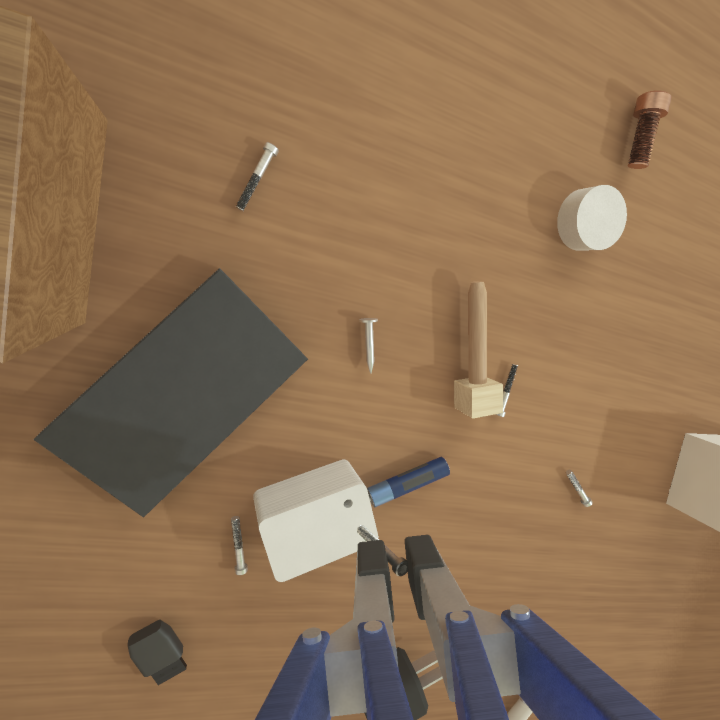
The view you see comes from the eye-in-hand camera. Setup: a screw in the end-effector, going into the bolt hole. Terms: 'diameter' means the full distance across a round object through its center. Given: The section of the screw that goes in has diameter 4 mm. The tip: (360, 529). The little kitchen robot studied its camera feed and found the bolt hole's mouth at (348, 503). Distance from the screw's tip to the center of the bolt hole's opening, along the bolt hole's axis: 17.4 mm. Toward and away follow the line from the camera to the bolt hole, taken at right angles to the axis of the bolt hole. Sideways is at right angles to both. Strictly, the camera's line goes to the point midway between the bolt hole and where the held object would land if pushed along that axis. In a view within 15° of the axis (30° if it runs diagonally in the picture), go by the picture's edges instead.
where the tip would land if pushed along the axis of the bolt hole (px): (348, 508)
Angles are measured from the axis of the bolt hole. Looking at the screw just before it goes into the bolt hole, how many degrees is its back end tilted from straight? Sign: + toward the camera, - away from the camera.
-7°
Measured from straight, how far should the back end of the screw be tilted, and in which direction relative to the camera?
7°, toward the camera
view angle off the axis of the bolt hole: 33°
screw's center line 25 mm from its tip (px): (396, 562)
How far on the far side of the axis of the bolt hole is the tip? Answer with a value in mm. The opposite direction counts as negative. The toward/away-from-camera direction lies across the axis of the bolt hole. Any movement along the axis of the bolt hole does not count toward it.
2.1
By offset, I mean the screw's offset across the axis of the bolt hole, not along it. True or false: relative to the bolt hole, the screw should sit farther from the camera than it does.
False
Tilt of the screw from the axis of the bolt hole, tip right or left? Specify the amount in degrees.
left, 12°
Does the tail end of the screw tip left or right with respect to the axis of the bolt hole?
right
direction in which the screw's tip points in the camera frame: [-0.53, -0.19, 0.83]
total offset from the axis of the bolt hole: 2.2 mm
